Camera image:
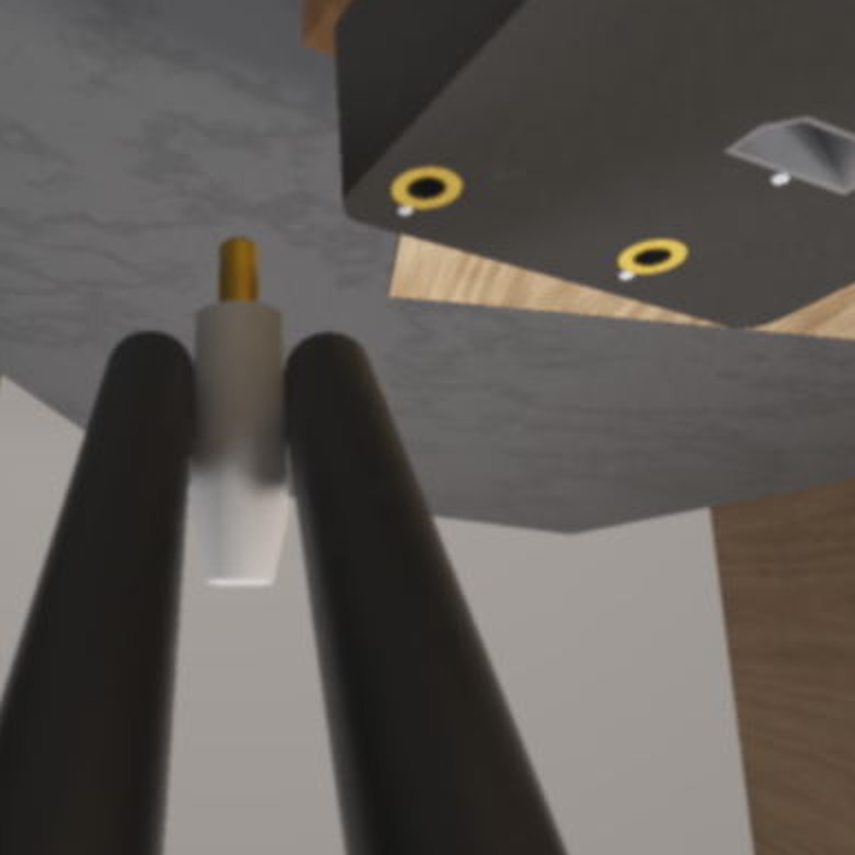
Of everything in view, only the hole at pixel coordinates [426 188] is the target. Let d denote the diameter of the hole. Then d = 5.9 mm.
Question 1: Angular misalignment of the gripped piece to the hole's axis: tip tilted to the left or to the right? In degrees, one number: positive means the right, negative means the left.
-1.7
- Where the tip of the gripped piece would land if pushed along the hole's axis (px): (240, 189)
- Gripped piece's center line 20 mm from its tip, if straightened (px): (232, 377)
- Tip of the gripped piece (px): (238, 242)
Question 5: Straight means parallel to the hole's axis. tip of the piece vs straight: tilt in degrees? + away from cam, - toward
-6.8°
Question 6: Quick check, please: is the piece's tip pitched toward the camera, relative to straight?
Yes
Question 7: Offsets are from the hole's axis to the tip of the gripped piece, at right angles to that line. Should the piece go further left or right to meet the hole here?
right
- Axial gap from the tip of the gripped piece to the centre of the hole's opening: 9.2 mm
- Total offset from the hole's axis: 27.1 mm
